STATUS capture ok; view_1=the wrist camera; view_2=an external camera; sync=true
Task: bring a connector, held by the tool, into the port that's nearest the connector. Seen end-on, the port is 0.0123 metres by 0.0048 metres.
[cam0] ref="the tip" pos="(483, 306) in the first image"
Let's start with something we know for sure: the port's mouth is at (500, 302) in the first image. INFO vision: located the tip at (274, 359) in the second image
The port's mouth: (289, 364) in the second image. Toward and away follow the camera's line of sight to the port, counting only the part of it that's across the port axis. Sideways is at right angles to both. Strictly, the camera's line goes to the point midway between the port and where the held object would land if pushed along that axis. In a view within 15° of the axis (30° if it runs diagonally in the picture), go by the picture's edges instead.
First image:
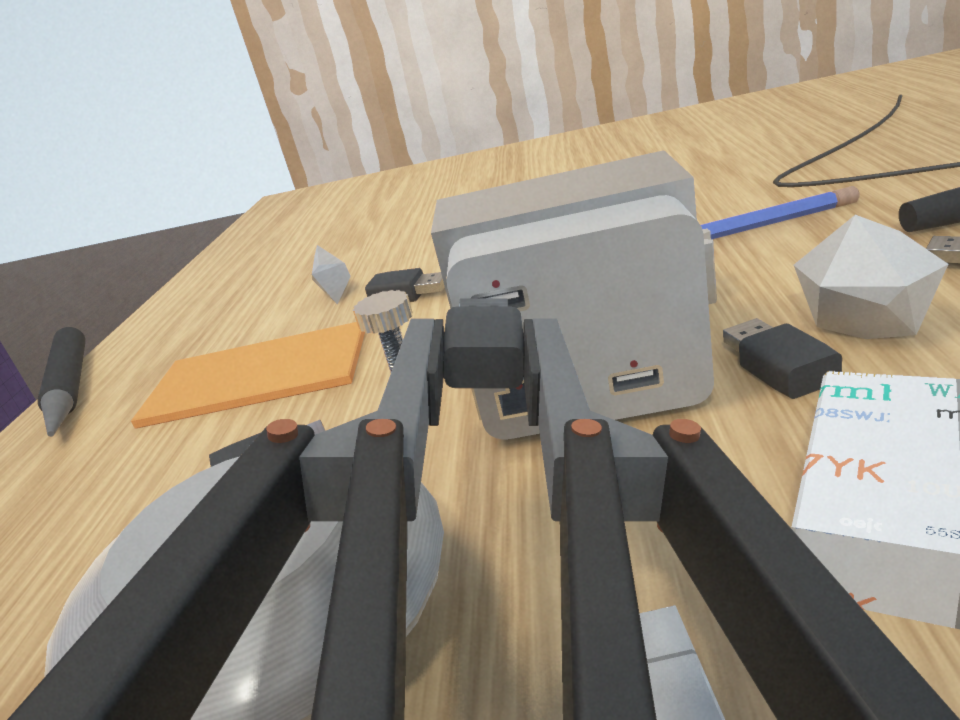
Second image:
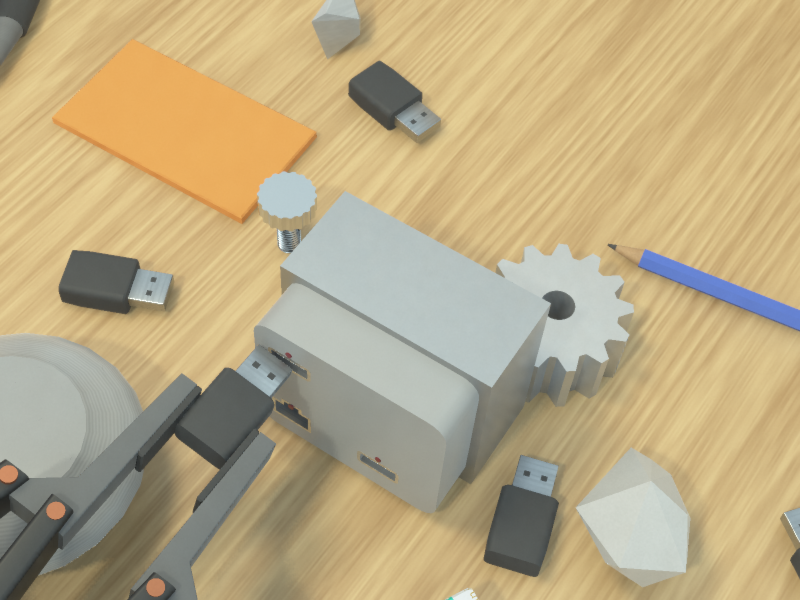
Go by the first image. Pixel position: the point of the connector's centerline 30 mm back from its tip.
(483, 359)

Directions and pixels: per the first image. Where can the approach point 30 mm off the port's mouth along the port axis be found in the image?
(504, 358)

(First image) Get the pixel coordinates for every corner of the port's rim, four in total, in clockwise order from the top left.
(474, 298), (522, 289), (525, 306), (478, 315)

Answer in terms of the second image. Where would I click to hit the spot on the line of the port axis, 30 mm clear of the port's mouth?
(224, 444)

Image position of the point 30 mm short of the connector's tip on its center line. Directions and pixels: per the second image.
(208, 437)

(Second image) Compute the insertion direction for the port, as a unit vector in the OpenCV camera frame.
[0.54, -0.69, 0.48]

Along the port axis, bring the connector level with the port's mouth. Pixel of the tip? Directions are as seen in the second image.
(277, 356)

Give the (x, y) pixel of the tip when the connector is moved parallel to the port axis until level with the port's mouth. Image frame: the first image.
(483, 304)

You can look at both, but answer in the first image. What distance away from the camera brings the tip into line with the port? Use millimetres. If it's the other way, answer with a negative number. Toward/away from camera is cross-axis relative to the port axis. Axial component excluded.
-0.3

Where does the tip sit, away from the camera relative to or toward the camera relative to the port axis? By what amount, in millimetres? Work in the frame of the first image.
away, 0.3 mm

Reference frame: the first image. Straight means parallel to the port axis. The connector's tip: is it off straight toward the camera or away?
Away, by 2°.

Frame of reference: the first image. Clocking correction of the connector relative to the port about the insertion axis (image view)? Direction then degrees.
CCW 12 deg

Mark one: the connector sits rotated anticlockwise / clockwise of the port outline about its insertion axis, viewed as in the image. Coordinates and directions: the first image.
clockwise
